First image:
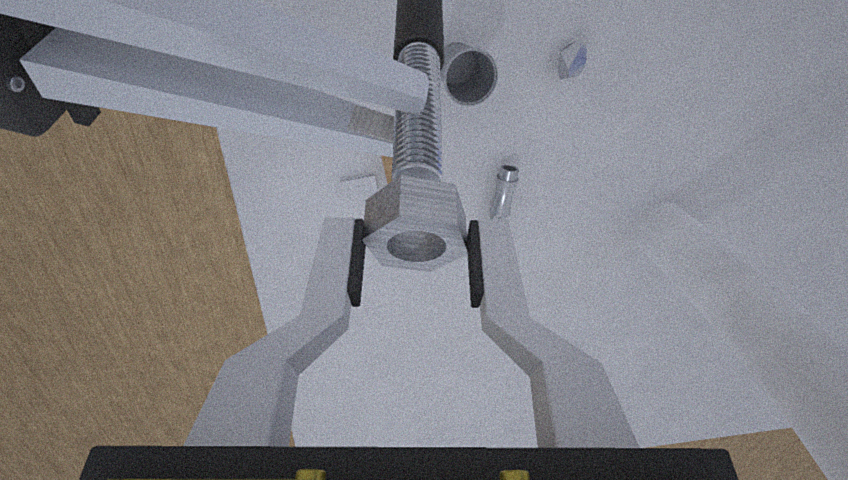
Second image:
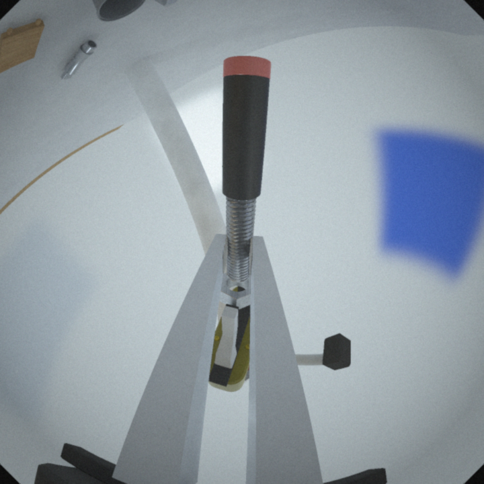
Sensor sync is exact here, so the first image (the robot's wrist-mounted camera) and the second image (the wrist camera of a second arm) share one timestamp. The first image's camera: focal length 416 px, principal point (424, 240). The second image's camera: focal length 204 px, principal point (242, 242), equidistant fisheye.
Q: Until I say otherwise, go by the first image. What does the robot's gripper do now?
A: It's lined up and straight, so guide it straight on.
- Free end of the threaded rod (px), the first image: (417, 183)
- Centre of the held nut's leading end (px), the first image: (417, 207)
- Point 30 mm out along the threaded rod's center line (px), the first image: (415, 272)
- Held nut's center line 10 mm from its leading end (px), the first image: (416, 236)
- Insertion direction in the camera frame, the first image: [0.00, -0.84, 0.54]
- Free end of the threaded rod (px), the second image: (238, 274)
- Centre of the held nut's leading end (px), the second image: (237, 282)
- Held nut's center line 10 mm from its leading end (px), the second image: (237, 291)
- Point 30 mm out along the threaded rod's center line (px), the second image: (237, 300)
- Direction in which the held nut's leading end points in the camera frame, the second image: [0.04, -0.78, -0.62]
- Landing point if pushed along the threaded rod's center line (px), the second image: (238, 274)
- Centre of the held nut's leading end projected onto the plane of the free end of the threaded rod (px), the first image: (417, 183)
